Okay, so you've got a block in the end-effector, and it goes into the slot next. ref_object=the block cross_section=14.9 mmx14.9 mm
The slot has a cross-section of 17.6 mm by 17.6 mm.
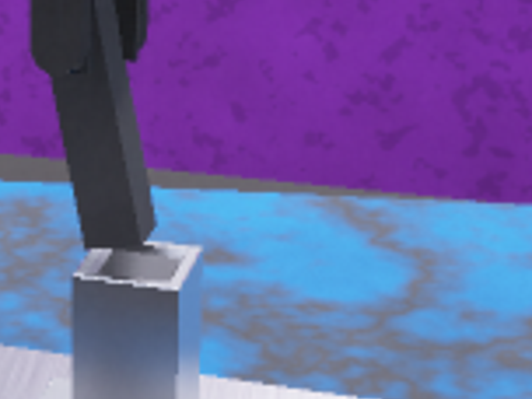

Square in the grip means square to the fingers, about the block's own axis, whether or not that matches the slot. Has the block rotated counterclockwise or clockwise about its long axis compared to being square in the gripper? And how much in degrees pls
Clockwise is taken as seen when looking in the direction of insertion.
Hard to tell from this view: probably between 10.0° clockwise and 17.0° counterclockwise. A closer look or another angle would help.
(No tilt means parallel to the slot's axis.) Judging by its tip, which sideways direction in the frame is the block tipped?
Right
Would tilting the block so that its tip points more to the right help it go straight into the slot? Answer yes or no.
no
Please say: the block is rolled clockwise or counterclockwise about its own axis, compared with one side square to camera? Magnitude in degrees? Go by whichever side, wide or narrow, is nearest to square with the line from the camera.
Can't tell exactly from this view: somewhere between 30.0° clockwise and 2.0° clockwise. A closer look or another angle would help.
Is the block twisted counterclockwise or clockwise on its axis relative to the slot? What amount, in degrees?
Can't tell exactly from this view: probably between 25.0° clockwise and 3.0° counterclockwise. A closer look or another angle would help.
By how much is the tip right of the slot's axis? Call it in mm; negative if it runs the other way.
-4
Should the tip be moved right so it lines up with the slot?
Yes
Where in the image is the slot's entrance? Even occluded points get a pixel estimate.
(138,260)
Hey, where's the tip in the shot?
(121,237)
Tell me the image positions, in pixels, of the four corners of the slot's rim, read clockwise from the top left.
(112,243), (180,251), (164,279), (95,270)
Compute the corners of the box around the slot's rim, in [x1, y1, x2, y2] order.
[95, 243, 180, 279]
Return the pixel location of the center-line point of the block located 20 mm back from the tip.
(106,163)
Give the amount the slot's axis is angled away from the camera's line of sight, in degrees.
66.0
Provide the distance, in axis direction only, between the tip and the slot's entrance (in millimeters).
6
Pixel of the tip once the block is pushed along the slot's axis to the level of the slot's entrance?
(120,259)
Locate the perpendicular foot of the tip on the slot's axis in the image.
(138,238)
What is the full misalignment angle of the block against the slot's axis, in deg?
11.1
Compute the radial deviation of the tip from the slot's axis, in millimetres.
4
